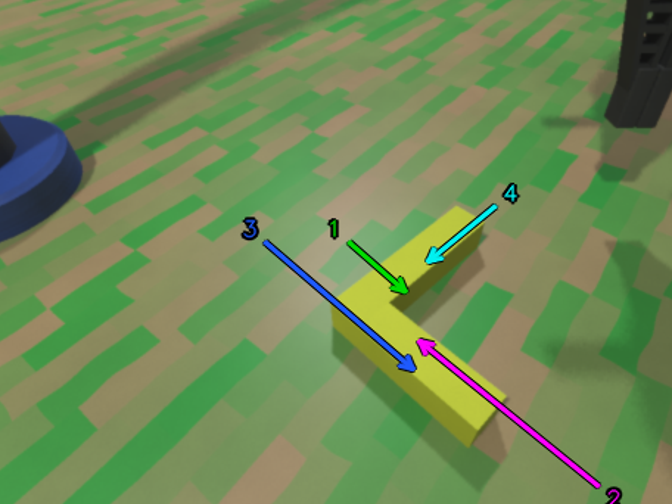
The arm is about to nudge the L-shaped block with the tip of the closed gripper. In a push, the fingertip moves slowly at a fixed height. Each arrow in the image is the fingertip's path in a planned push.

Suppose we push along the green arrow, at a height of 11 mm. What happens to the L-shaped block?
It slides along with almost no turn.
